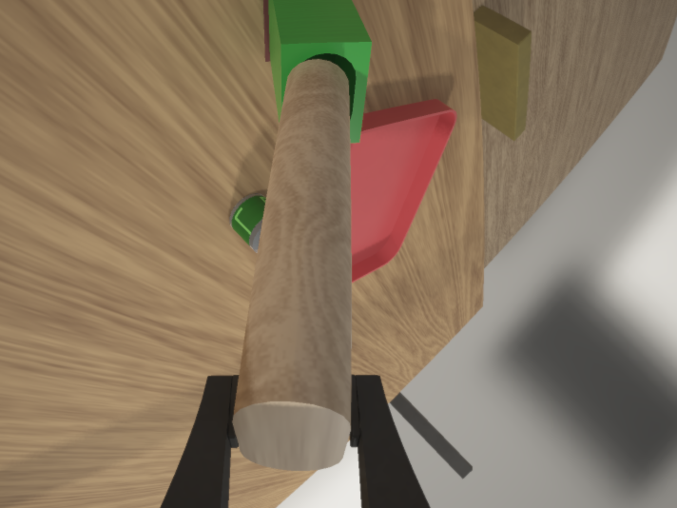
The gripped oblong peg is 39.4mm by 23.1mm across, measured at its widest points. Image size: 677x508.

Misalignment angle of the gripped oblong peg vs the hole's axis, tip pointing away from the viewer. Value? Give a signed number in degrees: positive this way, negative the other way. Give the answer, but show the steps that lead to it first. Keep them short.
Tip at (316, 105)
50 mm back along its center line: (310, 189)
If it were straight, that would be at (338, 199)
The difference has a component of 14.0 px toward the viewer
At about 2.22 px/mm, that's 14.0 / 2.22 = 6.3 mm
Its back end leans asin(6.3 / 50) = 7° that way, so its tip points away from the viewer
Answer: 7

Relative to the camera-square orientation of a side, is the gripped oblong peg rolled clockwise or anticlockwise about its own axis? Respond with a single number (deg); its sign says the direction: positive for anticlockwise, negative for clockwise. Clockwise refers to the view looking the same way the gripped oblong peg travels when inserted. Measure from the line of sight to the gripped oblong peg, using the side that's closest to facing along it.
1

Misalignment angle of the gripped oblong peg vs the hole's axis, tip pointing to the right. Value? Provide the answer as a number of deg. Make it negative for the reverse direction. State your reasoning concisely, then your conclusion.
Tip at (316, 105)
50 mm back along its center line: (310, 189)
If it were straight, that would be at (338, 199)
The difference has a component of 24.6 px to the left
At about 3.26 px/mm, that's 24.6 / 3.26 = 7.5 mm
Its back end leans asin(7.5 / 50) = 9° that way, so its tip points to the right
Answer: 9

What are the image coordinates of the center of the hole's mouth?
(324, 97)

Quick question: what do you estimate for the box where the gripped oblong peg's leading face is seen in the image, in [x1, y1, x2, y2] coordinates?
[286, 59, 348, 146]

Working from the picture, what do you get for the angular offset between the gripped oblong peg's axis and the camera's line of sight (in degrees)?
31°

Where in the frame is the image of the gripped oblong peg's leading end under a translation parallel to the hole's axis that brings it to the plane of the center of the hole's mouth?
(314, 97)
